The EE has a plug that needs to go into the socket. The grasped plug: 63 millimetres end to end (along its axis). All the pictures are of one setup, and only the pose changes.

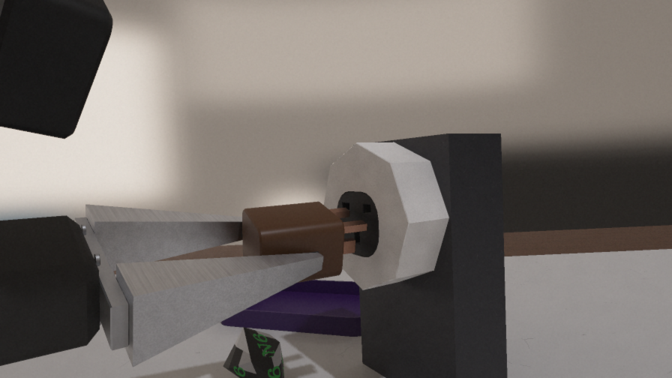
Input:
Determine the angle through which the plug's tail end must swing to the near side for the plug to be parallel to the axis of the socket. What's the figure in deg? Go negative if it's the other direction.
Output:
7.7
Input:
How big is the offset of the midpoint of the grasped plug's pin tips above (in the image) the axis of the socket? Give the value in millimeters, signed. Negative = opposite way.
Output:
-5.7
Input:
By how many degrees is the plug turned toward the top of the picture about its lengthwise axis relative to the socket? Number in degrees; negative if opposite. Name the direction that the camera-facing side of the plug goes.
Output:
-15.0
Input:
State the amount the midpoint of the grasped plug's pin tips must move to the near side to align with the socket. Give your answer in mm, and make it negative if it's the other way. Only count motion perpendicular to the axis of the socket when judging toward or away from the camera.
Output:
-2.7
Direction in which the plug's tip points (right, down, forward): [0.91, -0.08, 0.41]
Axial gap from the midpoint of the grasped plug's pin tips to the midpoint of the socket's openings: 3.7 mm

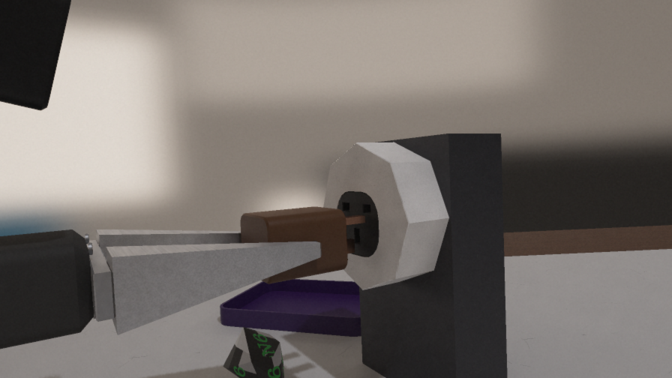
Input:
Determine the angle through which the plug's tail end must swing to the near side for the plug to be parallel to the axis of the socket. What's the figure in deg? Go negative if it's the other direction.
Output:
0.0
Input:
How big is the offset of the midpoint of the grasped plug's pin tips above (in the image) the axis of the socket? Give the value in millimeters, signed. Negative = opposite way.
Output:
-5.3
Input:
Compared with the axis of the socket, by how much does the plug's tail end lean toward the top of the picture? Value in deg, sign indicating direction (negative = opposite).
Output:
0.0
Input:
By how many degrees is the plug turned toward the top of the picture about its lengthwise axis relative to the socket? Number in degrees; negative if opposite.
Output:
0.0
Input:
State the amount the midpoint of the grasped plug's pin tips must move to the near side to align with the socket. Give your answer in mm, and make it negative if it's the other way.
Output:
1.1
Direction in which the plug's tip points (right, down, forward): [0.85, -0.06, 0.52]
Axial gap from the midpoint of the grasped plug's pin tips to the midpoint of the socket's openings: 2.8 mm

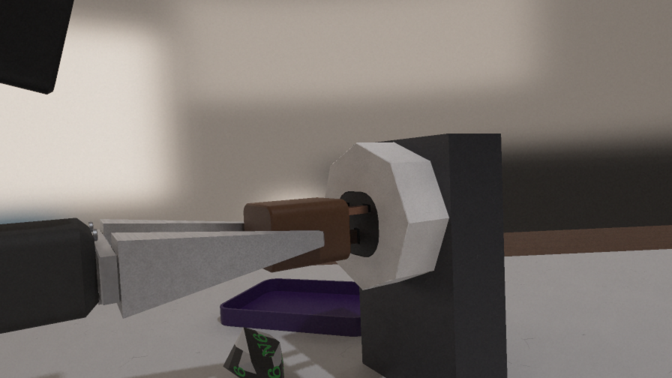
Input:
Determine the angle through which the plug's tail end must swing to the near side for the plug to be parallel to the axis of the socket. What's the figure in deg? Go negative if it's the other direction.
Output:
0.0
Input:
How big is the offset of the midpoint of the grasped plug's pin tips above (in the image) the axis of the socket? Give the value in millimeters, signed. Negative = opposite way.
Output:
0.0
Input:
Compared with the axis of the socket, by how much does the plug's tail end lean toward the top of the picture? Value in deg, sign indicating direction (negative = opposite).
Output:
0.0
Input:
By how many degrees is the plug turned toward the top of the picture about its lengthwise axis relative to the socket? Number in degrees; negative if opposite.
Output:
0.0
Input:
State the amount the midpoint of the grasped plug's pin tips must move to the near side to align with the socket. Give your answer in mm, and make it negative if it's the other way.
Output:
0.0
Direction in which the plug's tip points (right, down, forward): [0.85, -0.06, 0.52]
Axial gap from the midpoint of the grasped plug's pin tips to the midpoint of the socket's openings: 0.8 mm

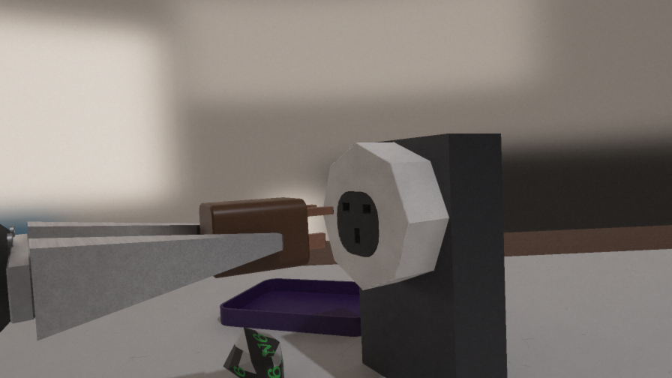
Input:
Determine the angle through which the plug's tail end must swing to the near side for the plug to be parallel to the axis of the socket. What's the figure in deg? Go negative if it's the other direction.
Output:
6.1
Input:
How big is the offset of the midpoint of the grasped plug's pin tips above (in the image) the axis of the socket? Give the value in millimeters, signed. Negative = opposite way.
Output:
0.9
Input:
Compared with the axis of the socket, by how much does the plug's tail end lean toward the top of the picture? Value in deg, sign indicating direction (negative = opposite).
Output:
1.1
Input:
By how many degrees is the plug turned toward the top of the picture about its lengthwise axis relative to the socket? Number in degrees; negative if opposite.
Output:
1.0
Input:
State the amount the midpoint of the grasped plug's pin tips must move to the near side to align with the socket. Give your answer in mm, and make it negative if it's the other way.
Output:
-10.5
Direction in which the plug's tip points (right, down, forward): [0.90, -0.06, 0.43]
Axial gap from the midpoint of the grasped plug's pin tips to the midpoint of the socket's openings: 28.6 mm

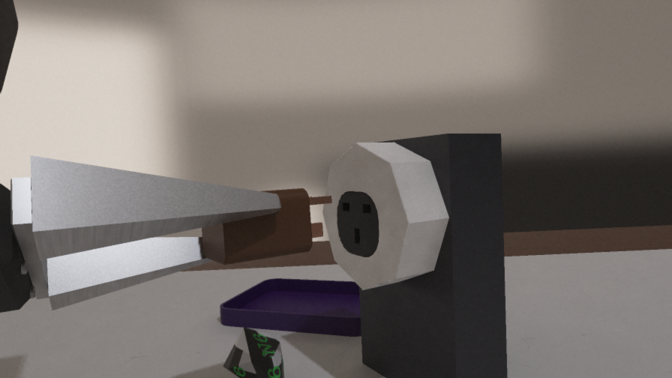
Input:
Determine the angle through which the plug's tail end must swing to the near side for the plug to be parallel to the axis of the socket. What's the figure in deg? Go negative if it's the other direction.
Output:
0.0
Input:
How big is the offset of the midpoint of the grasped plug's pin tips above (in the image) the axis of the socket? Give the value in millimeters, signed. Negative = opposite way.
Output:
6.8
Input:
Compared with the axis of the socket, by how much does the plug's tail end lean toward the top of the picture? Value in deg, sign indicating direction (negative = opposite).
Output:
0.0
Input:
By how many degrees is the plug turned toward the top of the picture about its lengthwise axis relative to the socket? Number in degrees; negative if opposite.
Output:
3.0
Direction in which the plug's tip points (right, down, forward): [0.85, -0.06, 0.52]
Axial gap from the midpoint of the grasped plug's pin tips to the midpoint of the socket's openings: 24.4 mm

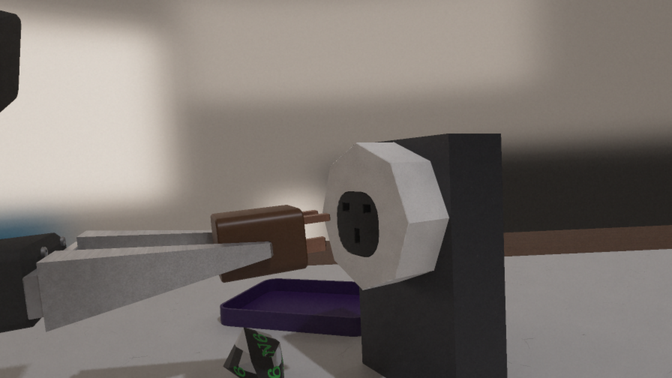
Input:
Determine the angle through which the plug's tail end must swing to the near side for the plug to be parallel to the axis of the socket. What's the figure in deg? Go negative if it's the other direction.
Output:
12.0
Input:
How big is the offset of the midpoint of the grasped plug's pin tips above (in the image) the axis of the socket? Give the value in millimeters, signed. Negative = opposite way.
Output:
-1.7
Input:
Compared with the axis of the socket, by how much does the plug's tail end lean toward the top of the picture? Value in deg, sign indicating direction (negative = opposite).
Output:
-0.9
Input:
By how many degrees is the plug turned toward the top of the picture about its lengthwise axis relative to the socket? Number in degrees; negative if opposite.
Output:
0.0
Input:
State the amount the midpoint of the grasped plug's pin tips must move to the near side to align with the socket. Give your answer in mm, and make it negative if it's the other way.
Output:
7.4
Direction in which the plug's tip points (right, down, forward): [0.93, -0.11, 0.34]
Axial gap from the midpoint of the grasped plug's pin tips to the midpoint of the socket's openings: 18.7 mm

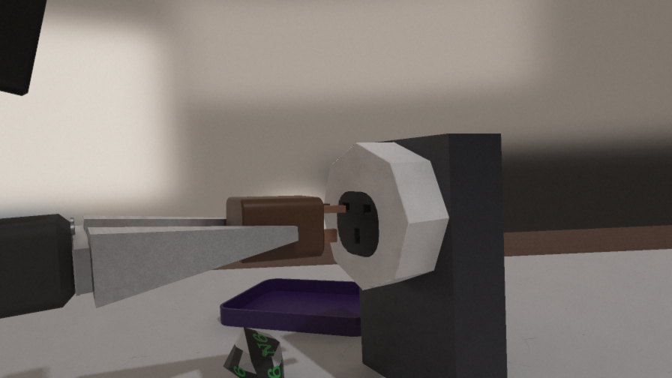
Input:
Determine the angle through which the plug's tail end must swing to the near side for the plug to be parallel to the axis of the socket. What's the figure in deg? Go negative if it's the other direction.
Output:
5.2
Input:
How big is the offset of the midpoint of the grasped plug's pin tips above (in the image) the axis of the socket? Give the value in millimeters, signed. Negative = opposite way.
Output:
1.9
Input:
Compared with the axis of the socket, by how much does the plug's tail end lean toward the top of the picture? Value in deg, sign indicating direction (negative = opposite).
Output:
3.5
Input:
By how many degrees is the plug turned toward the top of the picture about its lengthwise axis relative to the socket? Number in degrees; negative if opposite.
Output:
0.0
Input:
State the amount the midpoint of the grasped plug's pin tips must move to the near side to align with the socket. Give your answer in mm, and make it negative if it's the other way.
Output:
9.8
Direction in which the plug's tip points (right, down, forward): [0.90, -0.02, 0.44]
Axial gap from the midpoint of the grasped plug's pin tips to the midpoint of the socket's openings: 8.3 mm

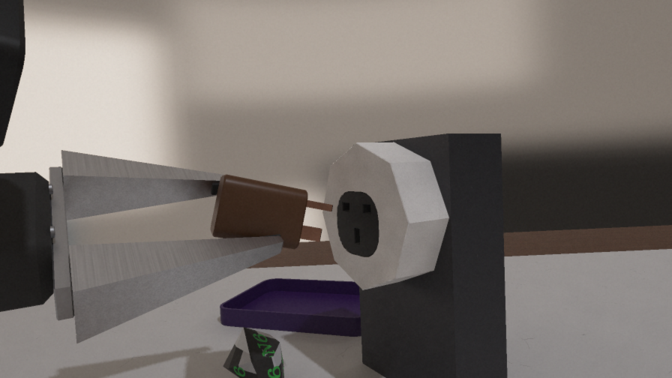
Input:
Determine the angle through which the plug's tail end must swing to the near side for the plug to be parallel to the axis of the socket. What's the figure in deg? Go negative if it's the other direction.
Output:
11.7
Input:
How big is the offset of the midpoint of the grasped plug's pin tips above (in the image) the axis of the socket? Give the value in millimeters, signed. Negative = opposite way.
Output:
3.0
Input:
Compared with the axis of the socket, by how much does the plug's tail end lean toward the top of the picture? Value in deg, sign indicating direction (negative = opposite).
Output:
16.2
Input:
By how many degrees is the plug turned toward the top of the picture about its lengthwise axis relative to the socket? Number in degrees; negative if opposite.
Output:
-0.3
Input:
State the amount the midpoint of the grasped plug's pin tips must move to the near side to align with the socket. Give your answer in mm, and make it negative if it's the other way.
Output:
9.7
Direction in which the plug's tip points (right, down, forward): [0.93, 0.19, 0.31]
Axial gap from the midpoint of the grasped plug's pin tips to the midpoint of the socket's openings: 17.6 mm
